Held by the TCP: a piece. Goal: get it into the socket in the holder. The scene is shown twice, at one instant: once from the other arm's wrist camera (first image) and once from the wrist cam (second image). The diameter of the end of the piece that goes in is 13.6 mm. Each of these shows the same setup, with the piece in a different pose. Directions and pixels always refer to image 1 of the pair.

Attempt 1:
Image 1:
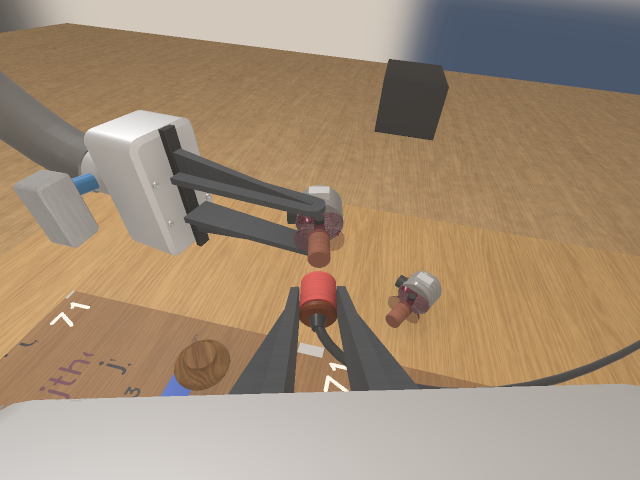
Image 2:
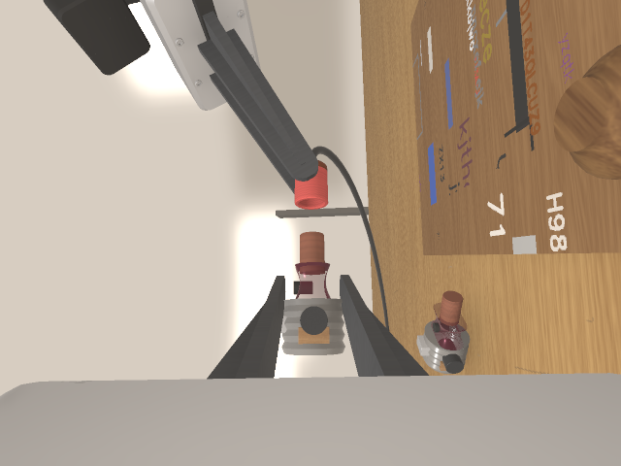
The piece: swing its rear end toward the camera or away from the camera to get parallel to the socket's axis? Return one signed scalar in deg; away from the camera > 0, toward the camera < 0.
0.0
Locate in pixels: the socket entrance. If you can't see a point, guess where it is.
(318, 282)
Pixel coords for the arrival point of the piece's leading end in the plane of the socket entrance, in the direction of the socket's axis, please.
(318, 282)
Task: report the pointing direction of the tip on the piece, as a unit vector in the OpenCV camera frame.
[-0.01, 0.64, -0.77]

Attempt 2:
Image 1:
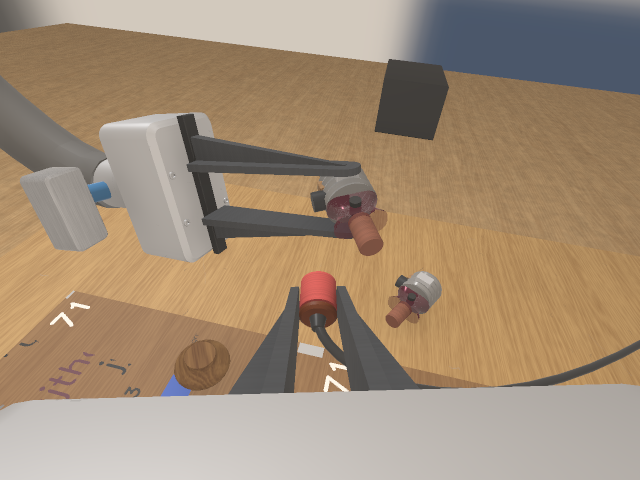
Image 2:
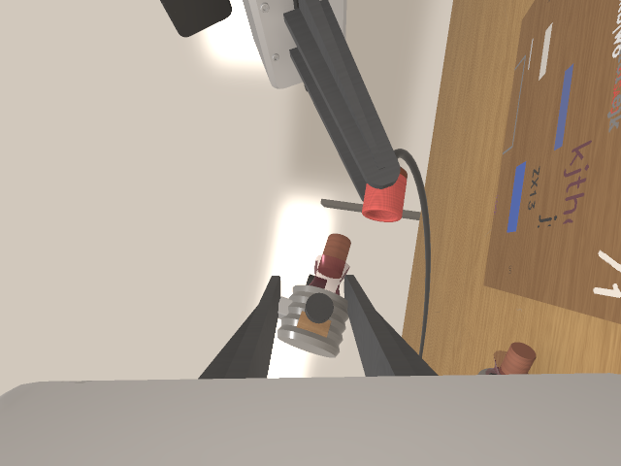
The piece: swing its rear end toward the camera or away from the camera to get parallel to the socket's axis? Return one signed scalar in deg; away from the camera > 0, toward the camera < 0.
7.3
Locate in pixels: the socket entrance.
(318, 282)
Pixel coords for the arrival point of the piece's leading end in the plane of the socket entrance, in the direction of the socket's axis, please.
(373, 258)
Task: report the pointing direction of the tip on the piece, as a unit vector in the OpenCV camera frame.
[0.23, 0.70, -0.68]

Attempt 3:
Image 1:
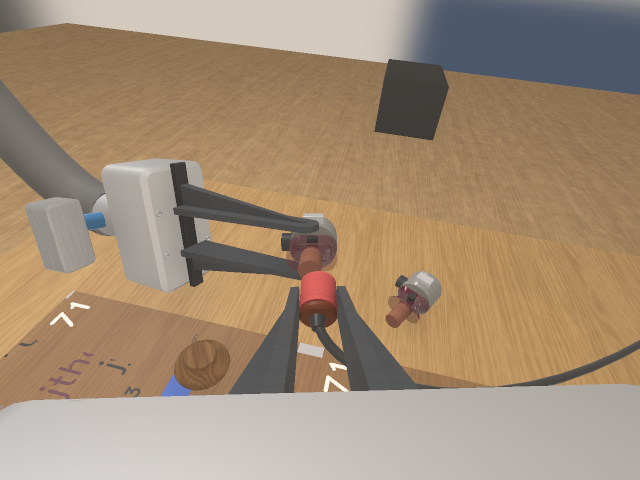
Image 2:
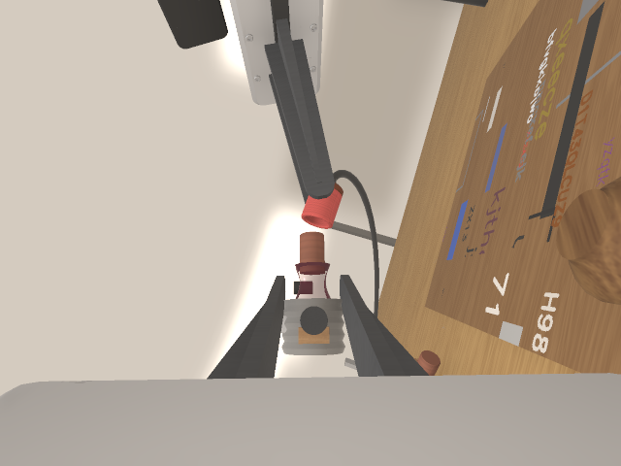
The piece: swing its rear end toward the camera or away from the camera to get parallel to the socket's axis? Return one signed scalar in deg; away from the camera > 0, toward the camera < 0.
-19.2
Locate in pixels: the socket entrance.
(318, 282)
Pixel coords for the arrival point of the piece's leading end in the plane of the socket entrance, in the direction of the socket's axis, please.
(309, 283)
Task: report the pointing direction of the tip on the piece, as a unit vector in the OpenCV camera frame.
[-0.04, 0.35, -0.94]

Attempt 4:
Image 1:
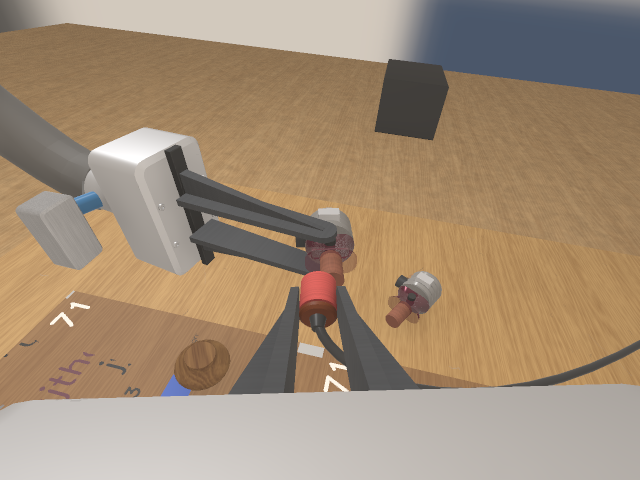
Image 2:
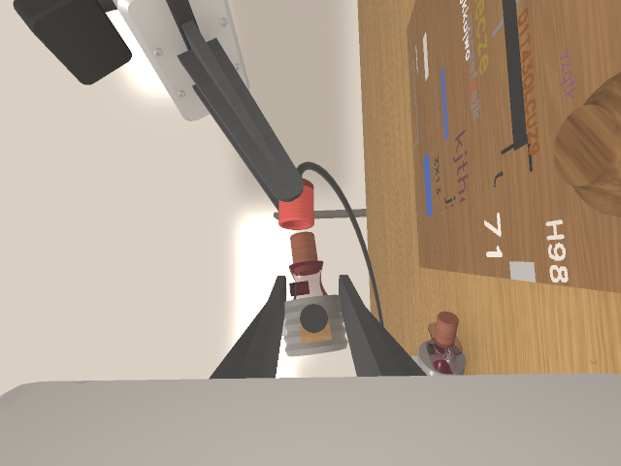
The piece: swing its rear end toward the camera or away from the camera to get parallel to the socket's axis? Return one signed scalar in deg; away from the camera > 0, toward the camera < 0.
-6.9
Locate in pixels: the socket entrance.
(318, 282)
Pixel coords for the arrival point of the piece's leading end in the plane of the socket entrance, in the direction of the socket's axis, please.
(332, 286)
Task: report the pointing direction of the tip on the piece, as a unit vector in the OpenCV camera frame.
[0.02, 0.54, -0.84]

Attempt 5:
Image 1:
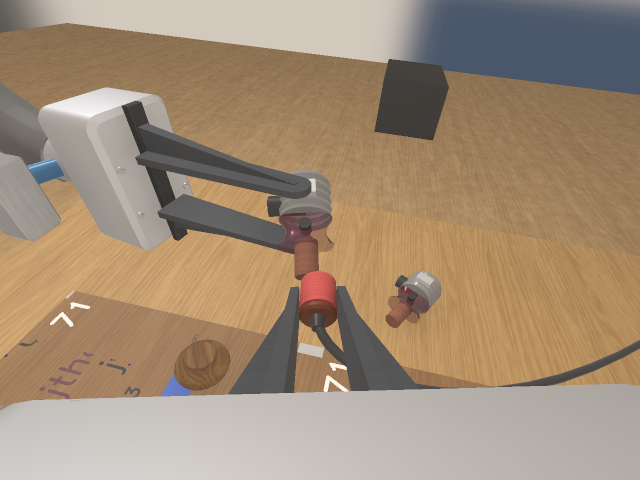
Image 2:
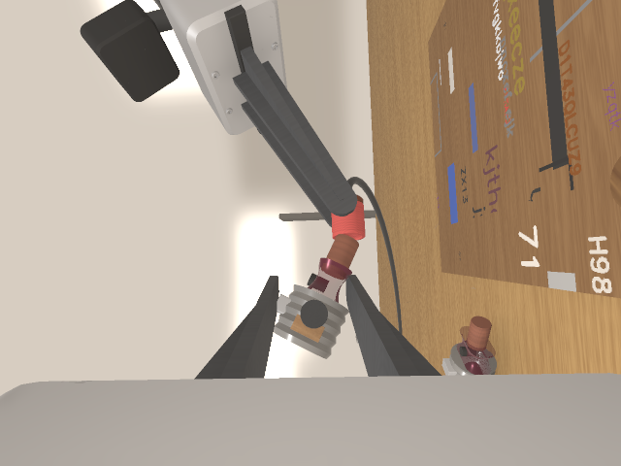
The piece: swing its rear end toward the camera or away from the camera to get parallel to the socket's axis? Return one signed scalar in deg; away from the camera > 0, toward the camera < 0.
26.0
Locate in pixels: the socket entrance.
(318, 282)
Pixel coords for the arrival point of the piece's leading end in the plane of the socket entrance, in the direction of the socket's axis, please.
(306, 281)
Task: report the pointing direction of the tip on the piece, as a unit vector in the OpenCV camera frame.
[0.04, 0.91, -0.41]
